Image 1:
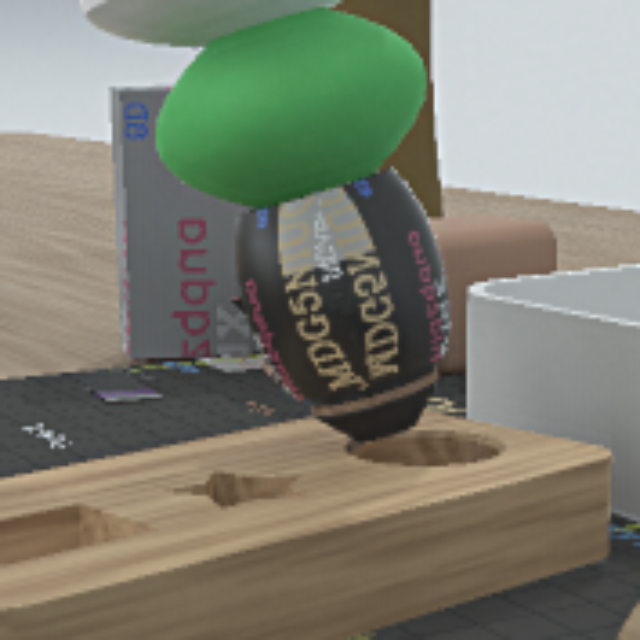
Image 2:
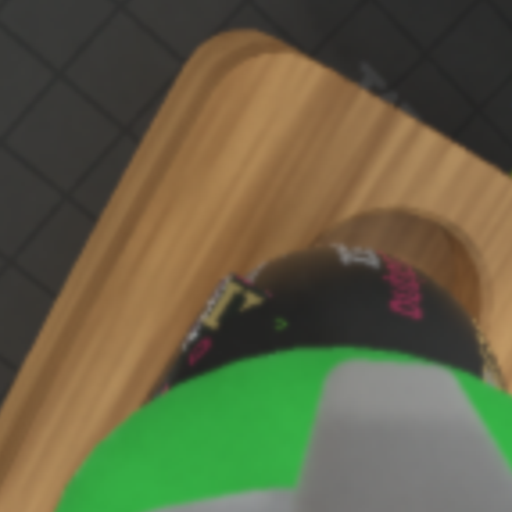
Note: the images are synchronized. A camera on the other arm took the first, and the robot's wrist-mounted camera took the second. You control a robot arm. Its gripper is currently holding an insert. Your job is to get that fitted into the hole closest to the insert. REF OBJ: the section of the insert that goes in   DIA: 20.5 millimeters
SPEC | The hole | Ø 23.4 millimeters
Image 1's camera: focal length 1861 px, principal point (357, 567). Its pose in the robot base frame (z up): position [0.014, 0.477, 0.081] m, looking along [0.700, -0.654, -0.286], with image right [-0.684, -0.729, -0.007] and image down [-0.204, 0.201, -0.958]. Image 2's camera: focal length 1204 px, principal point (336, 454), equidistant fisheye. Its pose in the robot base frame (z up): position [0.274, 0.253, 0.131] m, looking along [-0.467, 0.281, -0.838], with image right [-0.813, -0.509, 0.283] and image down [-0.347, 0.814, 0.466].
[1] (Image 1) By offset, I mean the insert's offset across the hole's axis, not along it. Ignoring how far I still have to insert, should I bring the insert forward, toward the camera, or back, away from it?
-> I should bring it forward.

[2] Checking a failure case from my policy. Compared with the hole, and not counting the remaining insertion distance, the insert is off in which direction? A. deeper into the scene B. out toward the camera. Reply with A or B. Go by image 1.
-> A

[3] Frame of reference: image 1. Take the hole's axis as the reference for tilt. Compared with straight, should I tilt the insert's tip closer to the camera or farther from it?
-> Farther from the camera.

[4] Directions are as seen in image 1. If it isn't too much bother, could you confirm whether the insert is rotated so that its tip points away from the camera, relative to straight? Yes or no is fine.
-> No

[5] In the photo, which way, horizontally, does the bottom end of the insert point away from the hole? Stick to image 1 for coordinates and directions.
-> Right

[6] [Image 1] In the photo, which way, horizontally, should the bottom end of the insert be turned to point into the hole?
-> Left
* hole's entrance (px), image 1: (425, 447)
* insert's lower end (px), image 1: (386, 431)
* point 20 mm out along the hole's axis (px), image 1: (425, 320)
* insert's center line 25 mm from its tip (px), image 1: (341, 278)
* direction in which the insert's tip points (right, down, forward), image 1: [0.29, 0.93, 0.22]
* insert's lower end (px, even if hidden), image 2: (336, 327)
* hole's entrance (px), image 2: (386, 317)
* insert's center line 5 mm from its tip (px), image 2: (336, 347)
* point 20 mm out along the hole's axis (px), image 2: (453, 395)
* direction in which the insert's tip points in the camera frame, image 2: [0.00, -0.51, 0.86]
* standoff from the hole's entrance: 2.1 mm
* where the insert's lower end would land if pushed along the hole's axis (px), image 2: (330, 320)
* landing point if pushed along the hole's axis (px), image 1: (386, 444)
